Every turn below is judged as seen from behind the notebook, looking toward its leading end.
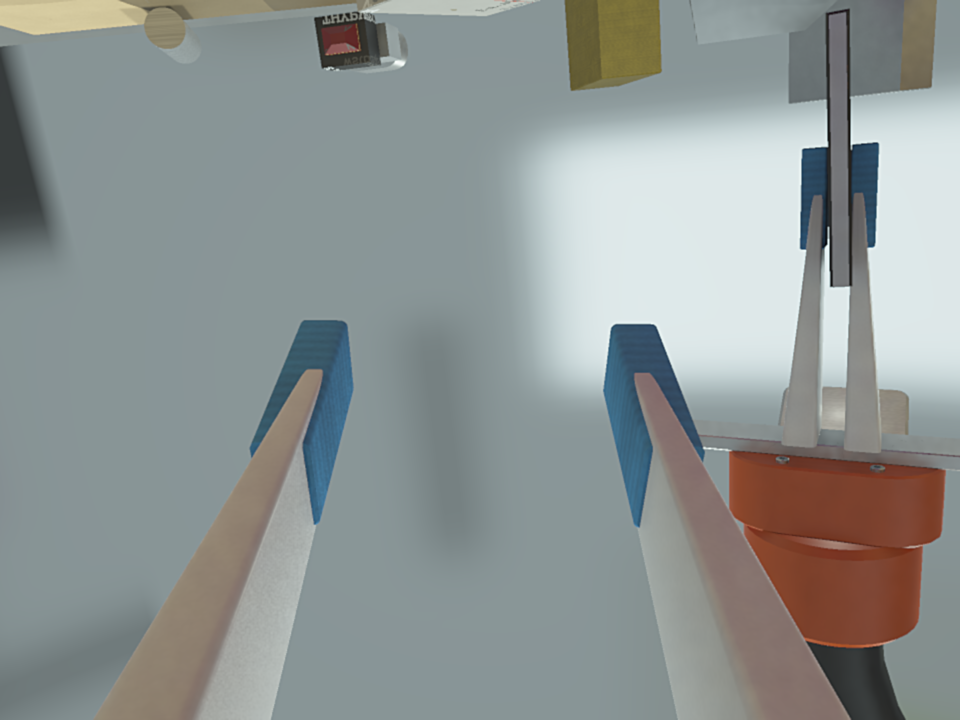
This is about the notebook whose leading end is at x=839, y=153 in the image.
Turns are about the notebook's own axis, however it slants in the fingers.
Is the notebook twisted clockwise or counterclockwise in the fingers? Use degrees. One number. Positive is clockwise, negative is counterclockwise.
2
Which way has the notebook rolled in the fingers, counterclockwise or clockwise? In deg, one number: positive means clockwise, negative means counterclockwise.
2
